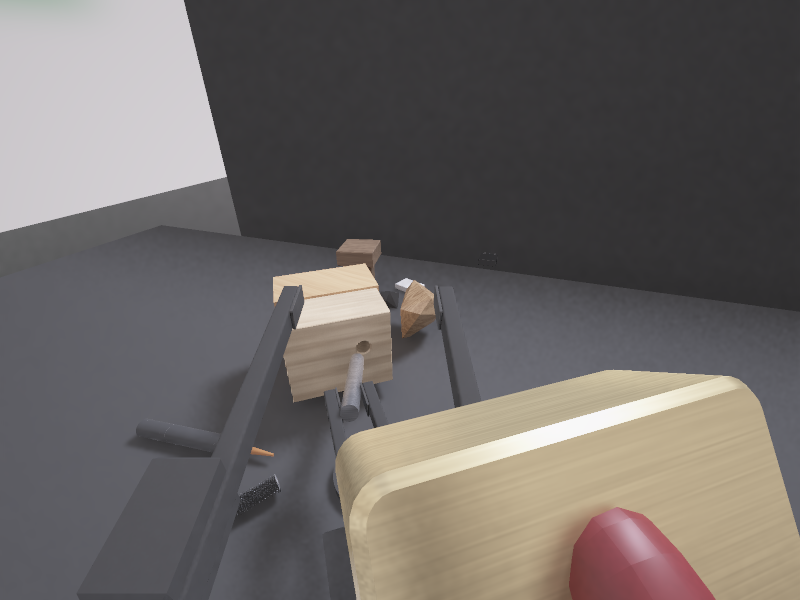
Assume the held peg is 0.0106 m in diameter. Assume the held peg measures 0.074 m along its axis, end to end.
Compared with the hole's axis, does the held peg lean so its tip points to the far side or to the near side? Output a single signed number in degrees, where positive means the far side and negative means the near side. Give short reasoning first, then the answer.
Tip at [357, 359]
50 mm back along its center line: [352, 392]
If it were straight, that would be at [373, 407]
The difference has a component of 17.8 px to the near side
At about 1.16 px/mm, that's 17.8 / 1.16 = 15.3 mm
Its back end leans asin(15.3 / 50) = 18° that way, so its tip points to the far side
Final answer: 18
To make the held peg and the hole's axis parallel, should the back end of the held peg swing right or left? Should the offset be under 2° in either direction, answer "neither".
right
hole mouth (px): [363, 347]
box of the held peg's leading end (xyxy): [350, 353, 364, 366]
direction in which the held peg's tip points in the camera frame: [-0.03, -0.24, 0.97]
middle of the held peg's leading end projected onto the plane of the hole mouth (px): [354, 353]
